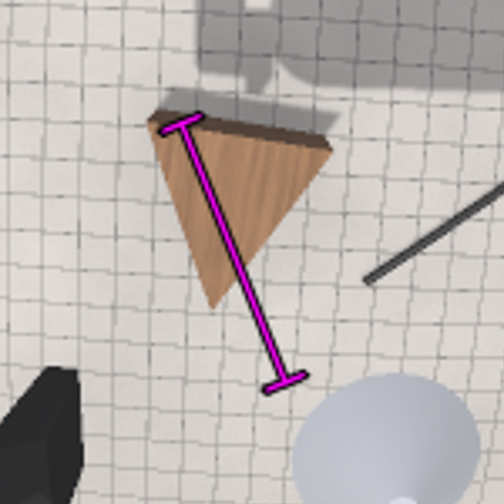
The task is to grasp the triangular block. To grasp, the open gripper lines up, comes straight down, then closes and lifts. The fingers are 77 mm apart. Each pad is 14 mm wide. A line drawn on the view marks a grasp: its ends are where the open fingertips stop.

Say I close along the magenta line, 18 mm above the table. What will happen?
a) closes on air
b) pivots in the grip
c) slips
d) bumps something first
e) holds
d
